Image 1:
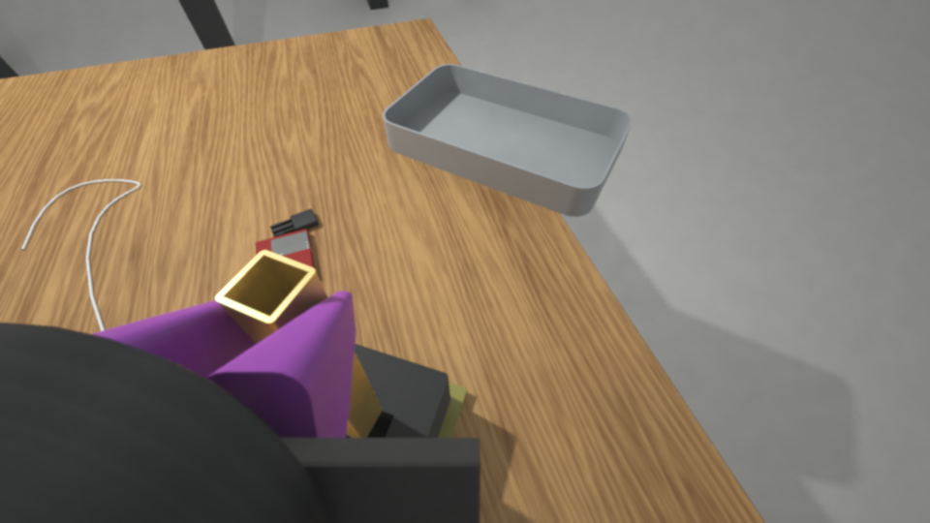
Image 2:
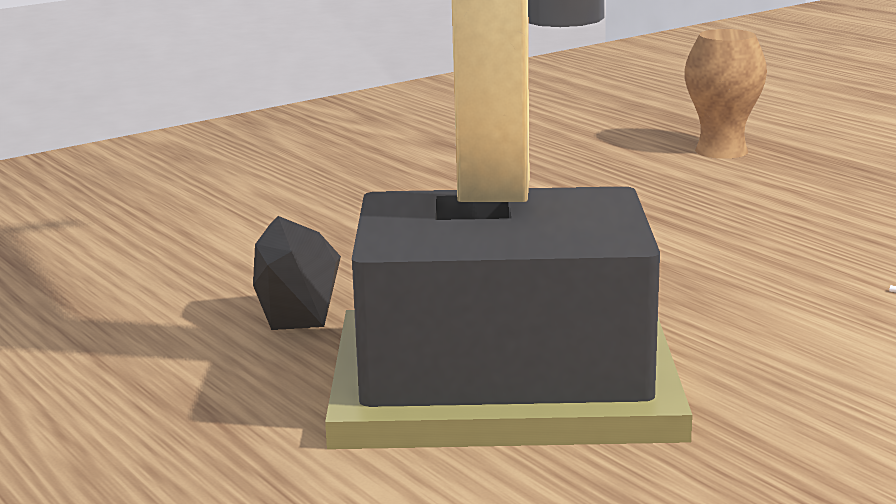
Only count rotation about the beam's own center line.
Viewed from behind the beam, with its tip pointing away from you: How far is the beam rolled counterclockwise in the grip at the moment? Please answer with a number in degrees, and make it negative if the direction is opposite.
-23
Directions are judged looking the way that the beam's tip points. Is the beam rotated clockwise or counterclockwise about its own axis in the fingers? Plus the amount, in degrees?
clockwise, 23°
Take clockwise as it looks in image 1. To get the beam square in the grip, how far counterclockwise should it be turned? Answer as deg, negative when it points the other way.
23
